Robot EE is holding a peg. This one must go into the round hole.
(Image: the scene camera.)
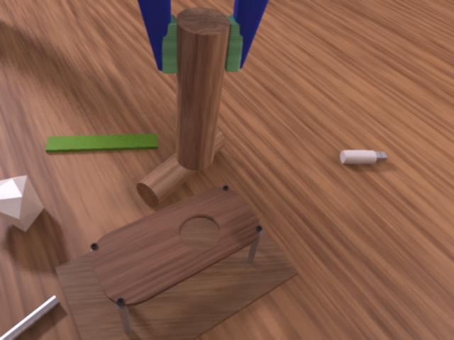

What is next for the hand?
Swing the peg's top 4 degrees to the far side, pivoting on its bottom. Shift the peg 6 mm right and 35 mm to the near side. Then guide it straight in.
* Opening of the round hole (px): [200, 231]
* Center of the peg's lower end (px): [194, 155]
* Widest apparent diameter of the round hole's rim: 40 px
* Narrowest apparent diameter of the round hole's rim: 33 px
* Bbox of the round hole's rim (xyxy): [180, 215, 220, 248]
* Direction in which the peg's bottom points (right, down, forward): [-0.11, 0.63, 0.77]
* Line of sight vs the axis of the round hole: 34 degrees
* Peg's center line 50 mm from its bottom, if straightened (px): [197, 90]
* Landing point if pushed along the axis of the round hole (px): [193, 189]
